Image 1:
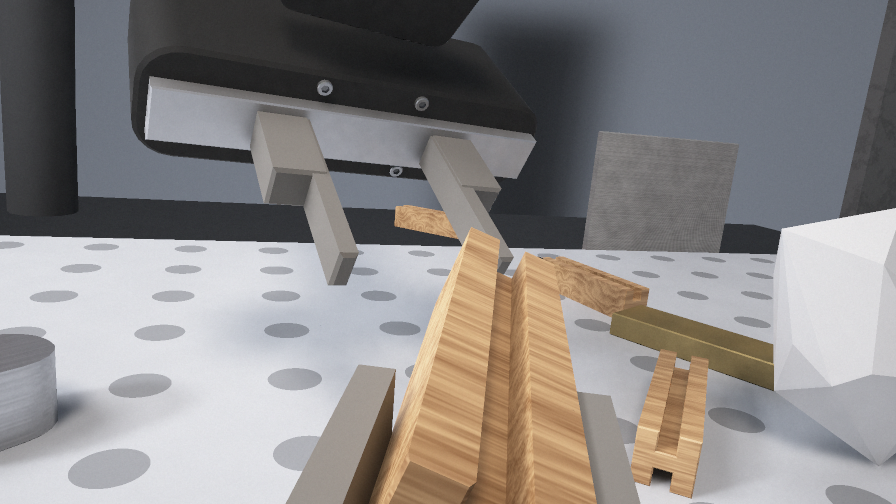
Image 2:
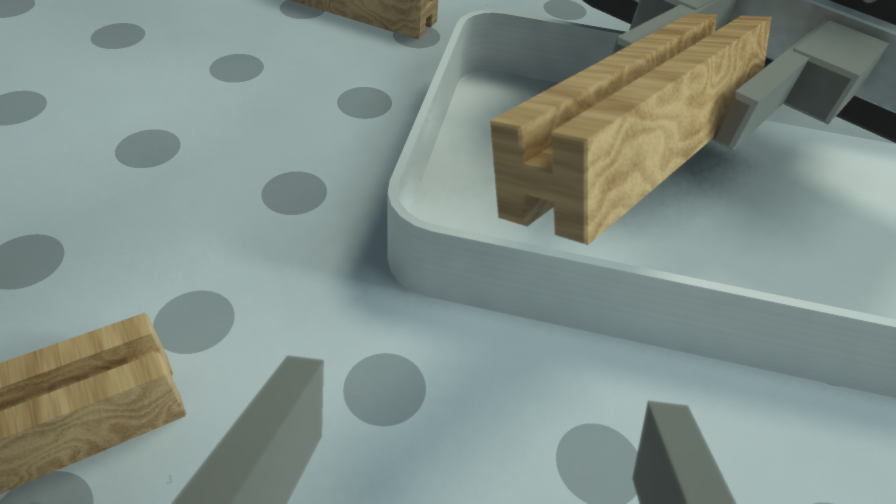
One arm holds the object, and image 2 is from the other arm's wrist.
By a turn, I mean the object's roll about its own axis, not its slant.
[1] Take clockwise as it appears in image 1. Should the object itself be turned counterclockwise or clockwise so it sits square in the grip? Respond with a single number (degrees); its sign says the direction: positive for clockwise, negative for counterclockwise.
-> -19

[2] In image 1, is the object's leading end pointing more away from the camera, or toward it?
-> away

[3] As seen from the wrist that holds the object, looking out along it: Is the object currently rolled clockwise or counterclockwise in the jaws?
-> clockwise
